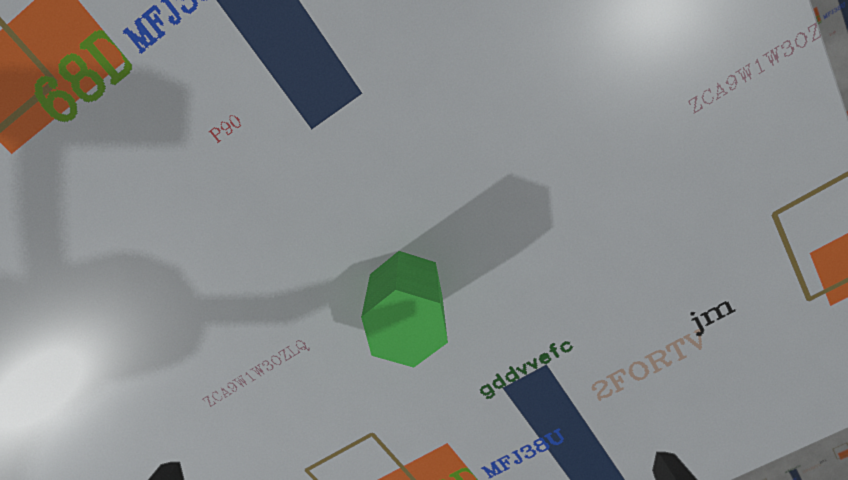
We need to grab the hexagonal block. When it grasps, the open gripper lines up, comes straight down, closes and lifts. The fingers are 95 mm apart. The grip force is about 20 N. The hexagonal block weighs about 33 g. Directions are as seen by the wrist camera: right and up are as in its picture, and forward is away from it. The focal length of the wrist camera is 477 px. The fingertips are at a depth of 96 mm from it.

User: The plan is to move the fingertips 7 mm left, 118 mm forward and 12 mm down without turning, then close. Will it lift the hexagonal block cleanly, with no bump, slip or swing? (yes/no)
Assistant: no

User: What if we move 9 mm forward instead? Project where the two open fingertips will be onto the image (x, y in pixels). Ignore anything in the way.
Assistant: [202, 451] and [635, 443]
